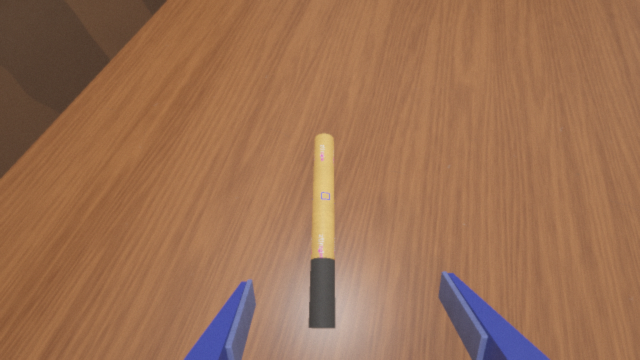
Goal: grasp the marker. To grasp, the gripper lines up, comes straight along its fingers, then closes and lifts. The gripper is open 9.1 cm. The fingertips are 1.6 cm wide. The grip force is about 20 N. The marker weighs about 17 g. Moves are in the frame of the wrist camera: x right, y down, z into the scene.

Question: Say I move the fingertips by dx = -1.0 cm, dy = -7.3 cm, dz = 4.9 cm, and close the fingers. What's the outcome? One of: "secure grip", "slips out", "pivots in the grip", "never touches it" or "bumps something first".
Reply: never touches it
